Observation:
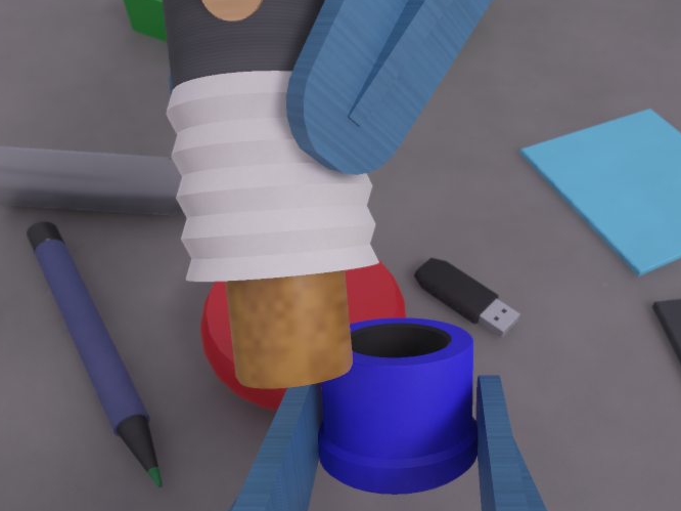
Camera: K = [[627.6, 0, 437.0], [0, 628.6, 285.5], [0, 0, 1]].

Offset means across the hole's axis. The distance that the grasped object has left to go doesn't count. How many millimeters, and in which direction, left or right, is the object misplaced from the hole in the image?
22.4 mm, left
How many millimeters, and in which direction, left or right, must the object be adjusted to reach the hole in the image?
22.4 mm, right
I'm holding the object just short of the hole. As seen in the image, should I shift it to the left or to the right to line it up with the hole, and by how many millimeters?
To the right, 22.4 mm
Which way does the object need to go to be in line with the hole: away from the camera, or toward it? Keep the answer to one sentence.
It needs to go away from the camera.
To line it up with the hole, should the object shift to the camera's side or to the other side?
the other side
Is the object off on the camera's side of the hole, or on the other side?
the camera's side
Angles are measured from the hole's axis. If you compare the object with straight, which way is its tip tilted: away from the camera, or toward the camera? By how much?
Toward the camera, 8.0 degrees
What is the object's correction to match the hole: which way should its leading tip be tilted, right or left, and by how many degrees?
Left, 3.2 degrees
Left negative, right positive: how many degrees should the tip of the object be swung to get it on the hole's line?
-3.2°
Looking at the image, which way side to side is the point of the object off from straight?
Right
